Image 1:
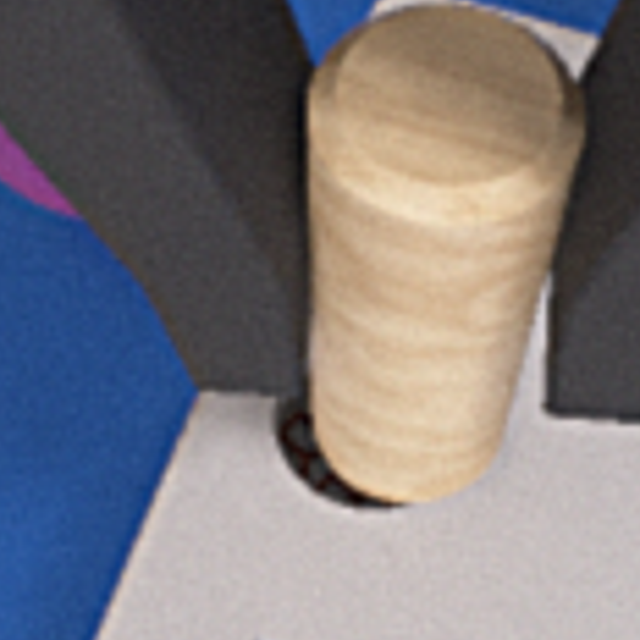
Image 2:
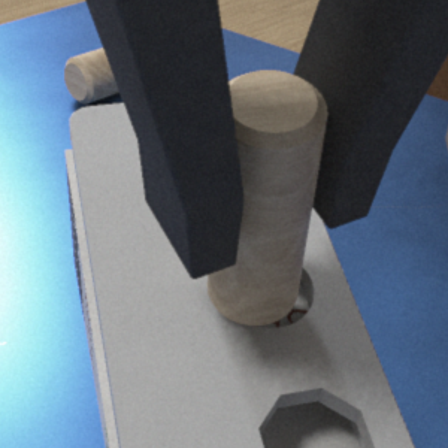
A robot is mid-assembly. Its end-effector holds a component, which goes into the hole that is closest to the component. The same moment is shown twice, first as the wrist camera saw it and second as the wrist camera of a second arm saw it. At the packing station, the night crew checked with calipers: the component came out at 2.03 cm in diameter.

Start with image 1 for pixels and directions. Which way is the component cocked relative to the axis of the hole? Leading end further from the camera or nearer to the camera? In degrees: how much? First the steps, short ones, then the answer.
If it were straight, the component would be seen about 24° from end-on
It's seen about 24° from end-on
Its back end leans 24 - 24 = 0°
Final answer: 0 degrees
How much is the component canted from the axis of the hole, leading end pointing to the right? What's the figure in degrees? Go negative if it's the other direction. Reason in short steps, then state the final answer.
Leading end at (408, 419)
50 mm back along its center line: (441, 157)
If it were straight, that would be at (411, 156)
The difference has a component of 29.9 px to the right
At about 13.08 px/mm, that's 29.9 / 13.08 = 2.3 mm
Its back end leans asin(2.3 / 50) = 3° that way, so its leading end points to the left
Final answer: -3
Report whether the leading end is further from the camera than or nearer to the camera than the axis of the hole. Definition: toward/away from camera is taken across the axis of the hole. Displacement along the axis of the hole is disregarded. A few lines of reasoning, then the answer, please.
Image 1: leading end at (408, 419), hole at (372, 417)
Image 2: leading end at (252, 291), hole at (267, 287)
Let g be the gap along the axis, d the offset away from image 1's camera, and s the offset to the right in image 1
s ≈ 3.8 mm
In image 1 it looks -0.5 mm out along the axis: 0.41 g + 0.91 d - 0.03 s = -0.5
In image 2 it looks -1.5 mm out along the axis: 0.6 g - 0.58 d - 0.55 s = -1.5
Solving: g = 0.4 mm, d = -0.6 mm
Final answer: nearer
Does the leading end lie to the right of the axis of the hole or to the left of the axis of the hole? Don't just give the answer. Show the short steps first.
Leading end at (408, 419), hole at (372, 417)
Gap along the axis ≈ 0.5 mm
Pushed straight in, it lands at (408, 421)
Its miss has a component of 36.2 px to the right
Scale that way ≈ 9.42 px/mm
Offset = 36.2 / 9.42 = 3.8 mm
Final answer: right
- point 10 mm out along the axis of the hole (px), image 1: (370, 376)
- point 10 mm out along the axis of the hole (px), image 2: (272, 260)
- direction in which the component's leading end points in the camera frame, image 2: [-0.01, 0.71, 0.70]
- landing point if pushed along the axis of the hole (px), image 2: (251, 292)
